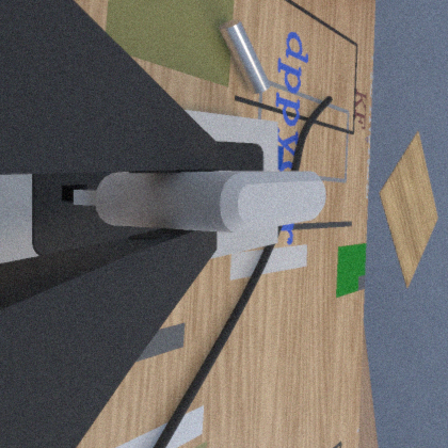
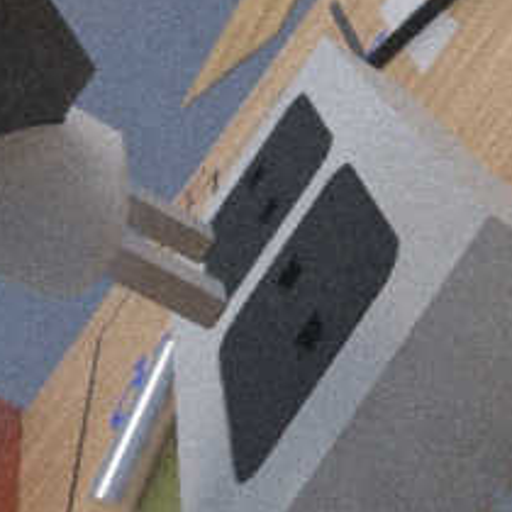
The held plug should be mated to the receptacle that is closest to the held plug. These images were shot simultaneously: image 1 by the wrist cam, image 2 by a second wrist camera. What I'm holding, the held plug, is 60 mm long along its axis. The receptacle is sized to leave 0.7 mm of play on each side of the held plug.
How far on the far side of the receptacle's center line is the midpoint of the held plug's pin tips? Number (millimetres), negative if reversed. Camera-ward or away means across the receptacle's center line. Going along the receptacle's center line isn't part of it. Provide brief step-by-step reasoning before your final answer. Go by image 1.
Image 1: tip at [120, 194], receptacle at [109, 191]
Image 2: tip at [213, 275], receptacle at [298, 305]
Let g be the gap along the axis, d the offset away from image 1's camera, and s the offset downward in image 1
s ≈ 0.7 mm
In image 1 it looks 2.9 mm out along the axis: 0.61 g + 0.8 d = 2.9
In image 2 it looks 11.5 mm out along the axis: 0.95 g + 0.29 d - 0.11 s = 11.5
Solving: g = 14.4 mm, d = -7.4 mm
Answer: -7.4

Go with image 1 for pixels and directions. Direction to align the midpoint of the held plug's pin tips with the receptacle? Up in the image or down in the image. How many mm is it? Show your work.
Tip at [120, 194], receptacle at [109, 191]
Gap along the axis ≈ 14.4 mm
Pushed straight in, it lands at [86, 193]
Its miss has a component of 2.2 px down in the image
Scale that way ≈ 3.19 px/mm
Offset = 2.2 / 3.19 = 0.7 mm
Answer: 0.7 mm up
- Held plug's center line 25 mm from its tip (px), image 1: [184, 196]
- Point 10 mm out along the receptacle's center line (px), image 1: [132, 192]
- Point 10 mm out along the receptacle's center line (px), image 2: [237, 271]
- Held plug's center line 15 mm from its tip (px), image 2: [110, 219]
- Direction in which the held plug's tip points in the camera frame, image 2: [0.77, 0.52, 0.36]
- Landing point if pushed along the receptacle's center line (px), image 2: [305, 325]
